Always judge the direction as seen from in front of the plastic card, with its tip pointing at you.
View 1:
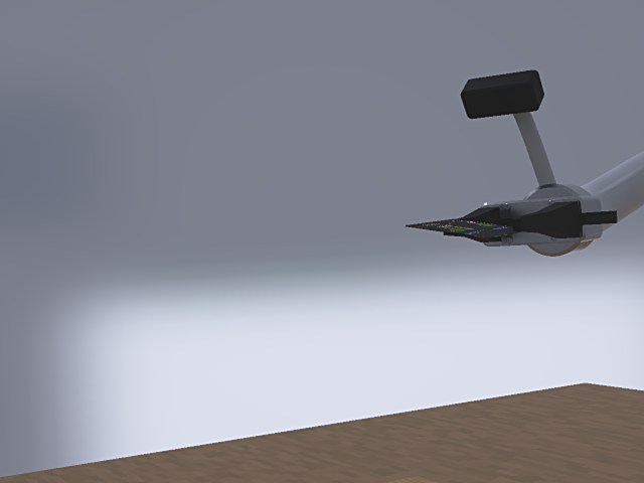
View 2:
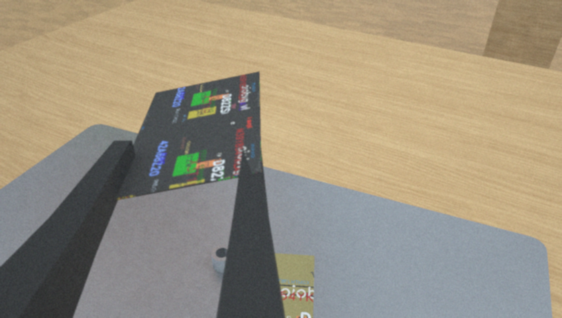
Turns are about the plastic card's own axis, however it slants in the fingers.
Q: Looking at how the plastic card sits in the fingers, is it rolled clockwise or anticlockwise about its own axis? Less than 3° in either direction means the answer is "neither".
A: Clockwise
